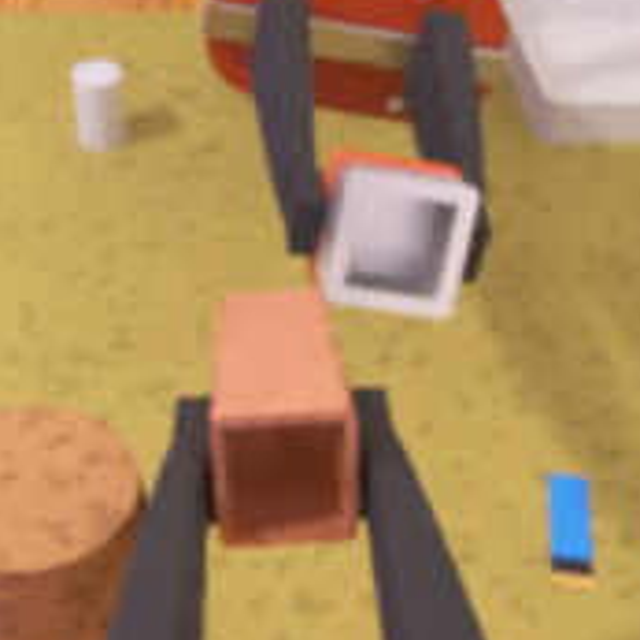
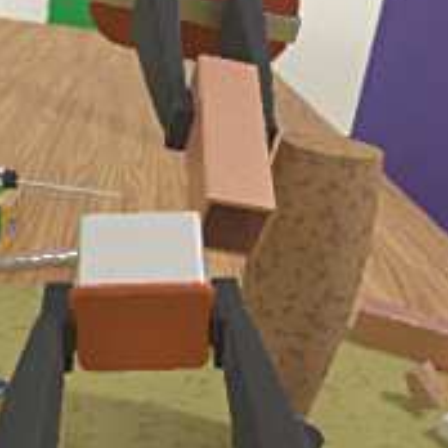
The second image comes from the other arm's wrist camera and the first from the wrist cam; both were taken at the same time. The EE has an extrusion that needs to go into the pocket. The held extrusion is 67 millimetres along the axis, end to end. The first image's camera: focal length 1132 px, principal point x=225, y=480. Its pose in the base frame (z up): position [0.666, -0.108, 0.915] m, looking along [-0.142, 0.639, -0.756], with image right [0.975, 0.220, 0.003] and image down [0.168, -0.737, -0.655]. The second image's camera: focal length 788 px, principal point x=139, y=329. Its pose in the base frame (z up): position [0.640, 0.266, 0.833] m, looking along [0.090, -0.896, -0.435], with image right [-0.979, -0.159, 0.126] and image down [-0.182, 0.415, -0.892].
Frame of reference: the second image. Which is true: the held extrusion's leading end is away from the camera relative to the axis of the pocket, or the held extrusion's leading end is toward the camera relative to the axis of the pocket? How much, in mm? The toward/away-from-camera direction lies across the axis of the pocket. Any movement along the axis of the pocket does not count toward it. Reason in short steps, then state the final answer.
The second image: tip at x=231, y=229, pocket at x=140, y=254
The first image: tip at x=274, y=341, pocket at x=400, y=245
Let g be the gap along the axis, d the offset away from the second image's camera, and s the offset to the right in the second image
s ≈ 23.7 mm
In the second image it looks 6.2 mm out along the axis: 0.74 g - 0.67 d + 0.06 s = 6.2
In the first image it looks -29.7 mm across the axis (right is positive): -0.85 d - 0.53 s = -29.7
Solving: g = 24.7 mm, d = 20.2 mm
Answer: 20.2 mm away

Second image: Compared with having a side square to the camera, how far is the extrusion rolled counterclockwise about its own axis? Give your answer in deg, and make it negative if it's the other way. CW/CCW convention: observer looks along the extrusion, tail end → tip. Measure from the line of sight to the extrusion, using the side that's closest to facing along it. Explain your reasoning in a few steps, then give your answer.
Across its tip, its midline runs from x=196, y=223 to x=265, y=235
Square to the camera, that would run from x=195, y=232 to x=267, y=225
So it's rolled about 21° counterclockwise
Answer: 21

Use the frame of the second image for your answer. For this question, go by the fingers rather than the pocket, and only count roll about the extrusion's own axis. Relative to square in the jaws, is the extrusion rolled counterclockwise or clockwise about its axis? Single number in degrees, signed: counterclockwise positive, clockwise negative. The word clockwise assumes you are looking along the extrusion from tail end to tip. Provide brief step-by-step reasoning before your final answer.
Across its tip, its midline runs from x=196, y=223 to x=265, y=235
Square in the fingers, that would run from x=196, y=223 to x=265, y=235
So it's rolled about 0°
Answer: 0

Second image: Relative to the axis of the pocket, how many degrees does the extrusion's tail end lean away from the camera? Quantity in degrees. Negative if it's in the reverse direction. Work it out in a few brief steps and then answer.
Tip at x=231, y=229
50 mm back along its center line: x=222, y=118
If it were straight, that would be at x=217, y=114
The difference has a component of 4.3 px away from the camera
At about 2.56 px/mm, that's 4.3 / 2.56 = 1.7 mm
Its tail end leans asin(1.7 / 50) = 2° that way, so its tip points toward the camera
Answer: 2

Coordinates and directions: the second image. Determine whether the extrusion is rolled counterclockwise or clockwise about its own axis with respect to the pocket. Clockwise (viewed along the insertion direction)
counterclockwise

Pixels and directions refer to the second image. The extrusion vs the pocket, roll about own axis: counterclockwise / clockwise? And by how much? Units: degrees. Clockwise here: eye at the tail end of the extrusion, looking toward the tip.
13° counterclockwise
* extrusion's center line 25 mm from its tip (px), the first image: x=277, y=383
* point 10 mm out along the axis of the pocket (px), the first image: x=408, y=255
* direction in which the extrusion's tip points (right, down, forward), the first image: [0.02, -0.40, 0.92]
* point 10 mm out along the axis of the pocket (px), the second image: x=139, y=224
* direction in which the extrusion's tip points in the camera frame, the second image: [-0.02, 0.78, -0.62]
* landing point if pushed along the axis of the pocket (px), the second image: x=239, y=298
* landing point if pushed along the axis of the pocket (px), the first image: x=267, y=311

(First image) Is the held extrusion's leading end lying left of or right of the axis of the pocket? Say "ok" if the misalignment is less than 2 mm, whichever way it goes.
left

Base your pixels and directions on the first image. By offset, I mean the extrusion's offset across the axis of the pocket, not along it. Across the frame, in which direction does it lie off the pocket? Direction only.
left
